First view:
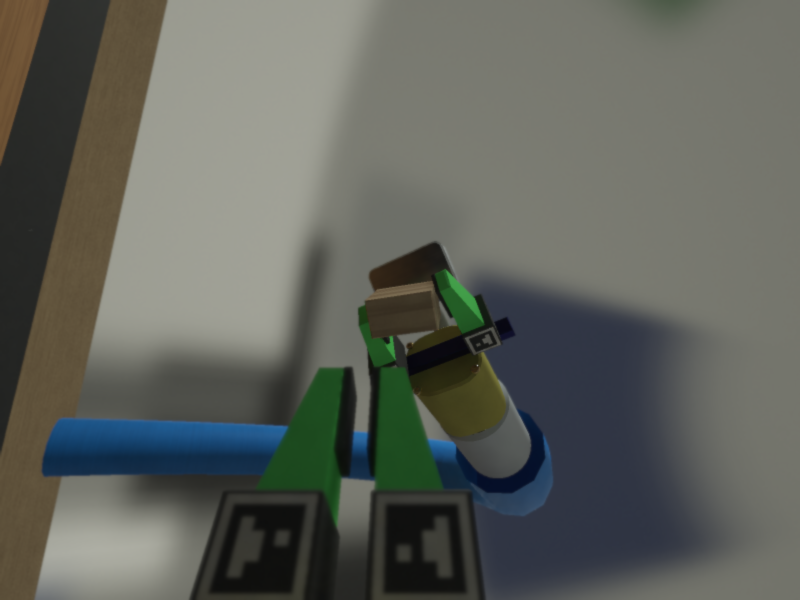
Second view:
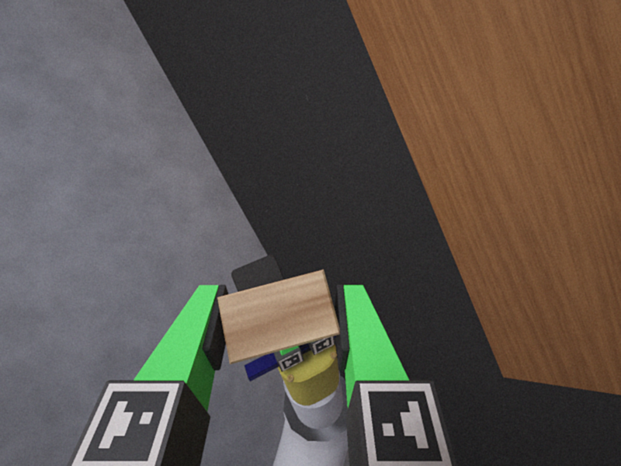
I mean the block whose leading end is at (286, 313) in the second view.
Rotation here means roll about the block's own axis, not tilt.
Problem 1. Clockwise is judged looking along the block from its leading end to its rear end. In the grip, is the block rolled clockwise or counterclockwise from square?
clockwise
